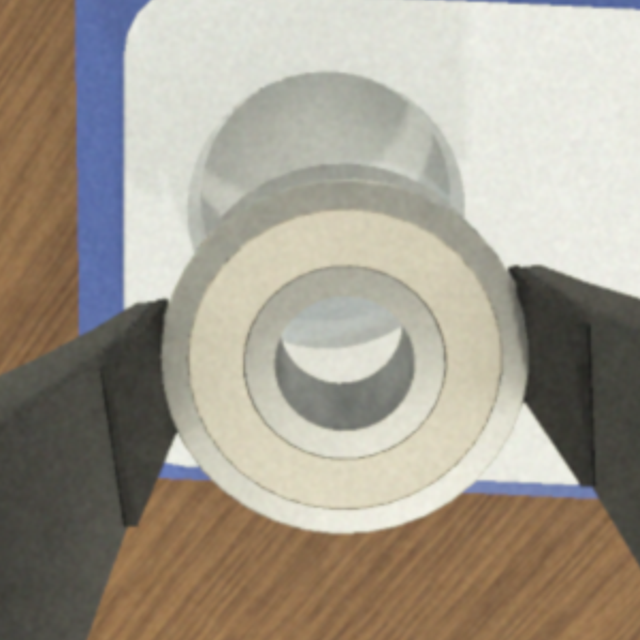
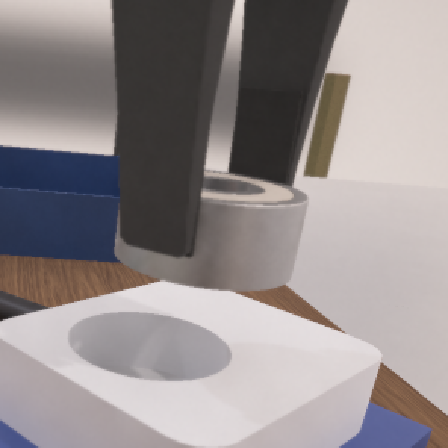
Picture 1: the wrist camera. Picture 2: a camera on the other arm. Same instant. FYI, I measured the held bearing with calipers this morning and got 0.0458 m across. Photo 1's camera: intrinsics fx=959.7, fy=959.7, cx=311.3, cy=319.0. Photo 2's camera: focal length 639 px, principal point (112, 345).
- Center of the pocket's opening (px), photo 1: (326, 215)
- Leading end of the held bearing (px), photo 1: (340, 324)
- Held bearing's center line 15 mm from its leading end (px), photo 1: (343, 354)
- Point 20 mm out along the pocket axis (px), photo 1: (327, 234)
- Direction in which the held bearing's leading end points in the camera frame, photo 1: [0.01, -0.25, 0.97]
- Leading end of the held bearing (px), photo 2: (202, 260)
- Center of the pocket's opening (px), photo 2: (149, 342)
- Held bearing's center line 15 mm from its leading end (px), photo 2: (211, 202)
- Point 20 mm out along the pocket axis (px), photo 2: (158, 276)
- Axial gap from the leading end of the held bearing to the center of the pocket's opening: 27.4 mm
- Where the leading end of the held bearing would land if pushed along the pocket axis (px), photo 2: (186, 355)
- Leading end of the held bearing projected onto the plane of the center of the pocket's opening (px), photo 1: (337, 283)
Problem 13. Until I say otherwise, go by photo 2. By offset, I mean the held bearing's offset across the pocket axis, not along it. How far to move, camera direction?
5.0 mm away from the camera.
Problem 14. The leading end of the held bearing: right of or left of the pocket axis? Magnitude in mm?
Right, 10.8 mm
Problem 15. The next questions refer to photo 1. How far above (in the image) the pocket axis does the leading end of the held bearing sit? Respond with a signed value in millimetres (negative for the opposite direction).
-11.7
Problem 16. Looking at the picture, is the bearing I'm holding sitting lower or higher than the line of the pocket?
lower
